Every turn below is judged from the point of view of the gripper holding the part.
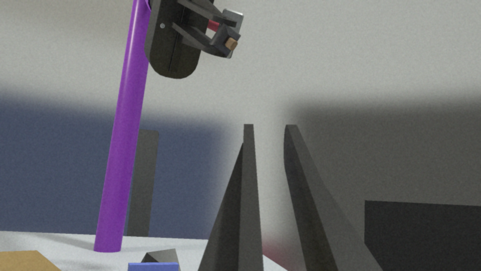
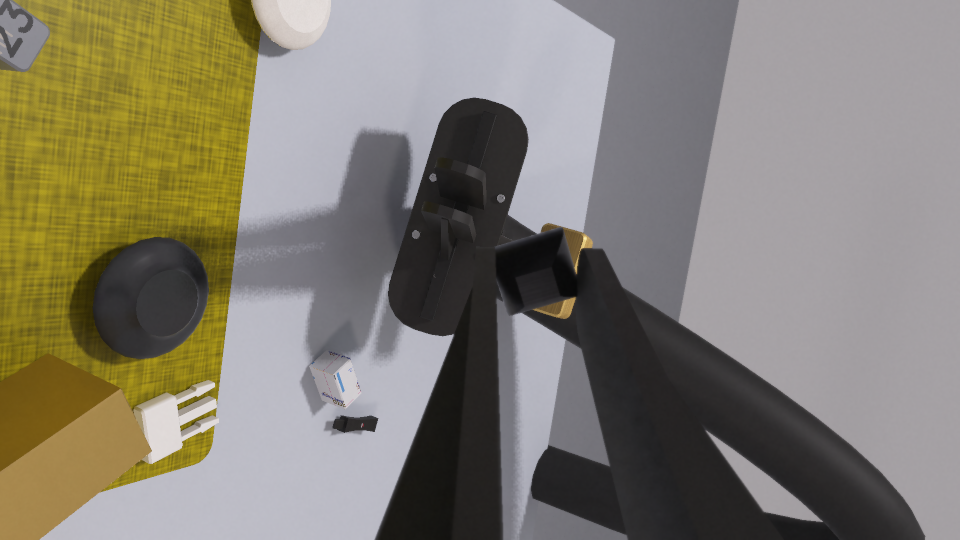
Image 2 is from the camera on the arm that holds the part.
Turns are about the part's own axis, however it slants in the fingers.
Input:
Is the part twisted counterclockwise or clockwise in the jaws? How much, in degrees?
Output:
counterclockwise, 18°

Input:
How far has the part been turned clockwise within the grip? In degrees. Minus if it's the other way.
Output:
-18

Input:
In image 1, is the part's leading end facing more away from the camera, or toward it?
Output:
toward
